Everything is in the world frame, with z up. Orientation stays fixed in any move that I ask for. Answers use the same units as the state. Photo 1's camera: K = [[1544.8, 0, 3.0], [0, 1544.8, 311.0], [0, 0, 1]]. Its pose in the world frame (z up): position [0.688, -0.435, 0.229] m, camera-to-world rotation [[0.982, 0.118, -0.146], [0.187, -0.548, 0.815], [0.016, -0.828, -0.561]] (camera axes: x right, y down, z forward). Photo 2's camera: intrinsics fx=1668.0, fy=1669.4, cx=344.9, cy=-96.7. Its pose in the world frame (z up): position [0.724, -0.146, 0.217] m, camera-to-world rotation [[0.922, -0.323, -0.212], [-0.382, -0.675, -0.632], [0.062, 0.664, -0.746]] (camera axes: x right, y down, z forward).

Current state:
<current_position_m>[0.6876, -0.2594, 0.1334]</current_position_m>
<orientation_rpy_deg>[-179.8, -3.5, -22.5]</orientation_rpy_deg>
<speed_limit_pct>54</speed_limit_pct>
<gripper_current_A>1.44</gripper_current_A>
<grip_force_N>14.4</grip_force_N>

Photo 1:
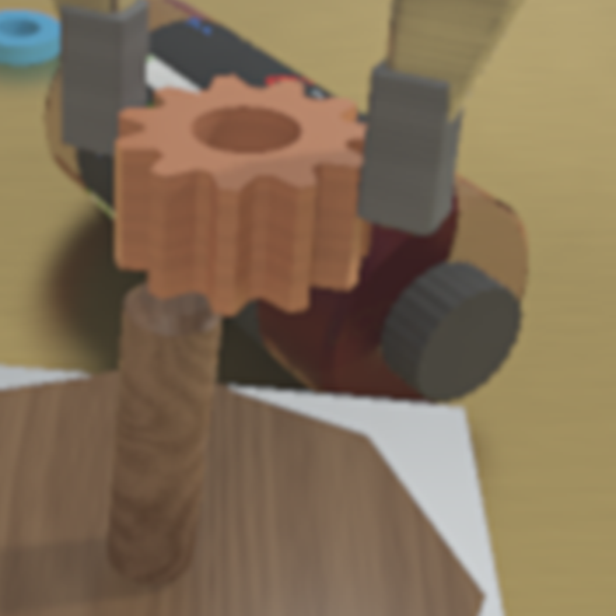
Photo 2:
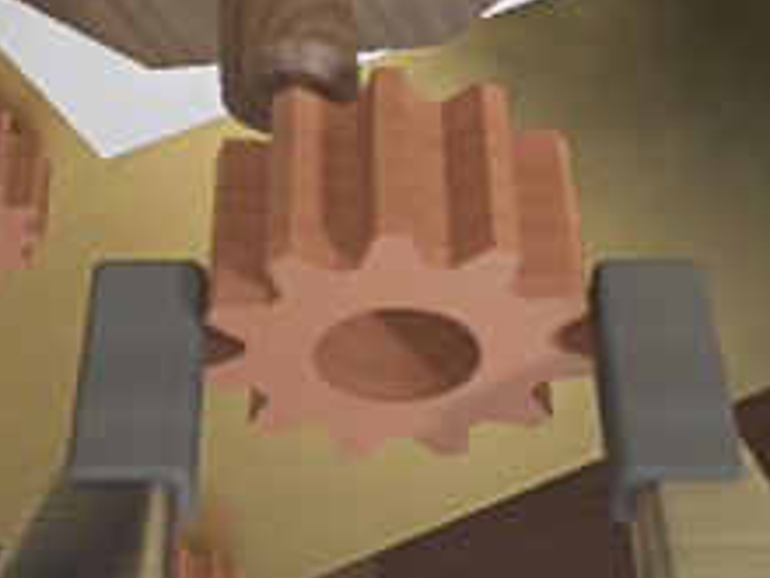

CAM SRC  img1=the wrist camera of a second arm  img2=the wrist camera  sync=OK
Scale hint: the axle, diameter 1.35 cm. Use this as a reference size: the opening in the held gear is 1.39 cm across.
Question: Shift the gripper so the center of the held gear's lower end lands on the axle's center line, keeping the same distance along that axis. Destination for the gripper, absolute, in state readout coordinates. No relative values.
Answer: [0.6795, -0.2562, 0.1334]
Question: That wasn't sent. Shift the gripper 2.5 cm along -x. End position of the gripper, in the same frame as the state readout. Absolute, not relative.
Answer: [0.6626, -0.2594, 0.1334]
